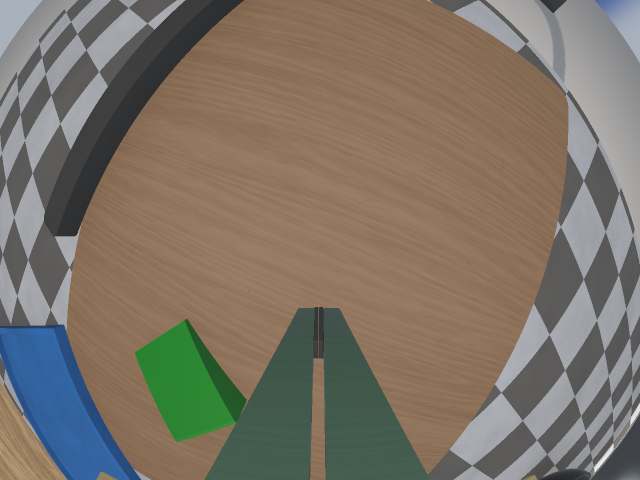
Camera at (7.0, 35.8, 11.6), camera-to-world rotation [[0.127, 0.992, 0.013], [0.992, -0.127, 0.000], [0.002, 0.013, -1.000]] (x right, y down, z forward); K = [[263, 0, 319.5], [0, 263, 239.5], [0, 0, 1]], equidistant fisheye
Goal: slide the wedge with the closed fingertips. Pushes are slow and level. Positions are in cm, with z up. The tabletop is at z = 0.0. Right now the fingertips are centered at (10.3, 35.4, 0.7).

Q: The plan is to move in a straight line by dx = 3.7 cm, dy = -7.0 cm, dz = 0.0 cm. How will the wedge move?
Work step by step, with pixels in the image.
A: The push goes from (318, 314) to (193, 389).
In the image, it goes mostly left.
The center of mass is at (189, 392).
The push's line passes through the center of mass.
Pushing left, through the center of mass, slides it with almost no turn.
Answer: It slides along with almost no turn.

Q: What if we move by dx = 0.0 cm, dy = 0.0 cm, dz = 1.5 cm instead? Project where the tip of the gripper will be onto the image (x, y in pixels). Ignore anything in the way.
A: (318, 326)

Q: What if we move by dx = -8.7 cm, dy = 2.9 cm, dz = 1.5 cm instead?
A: (364, 94)
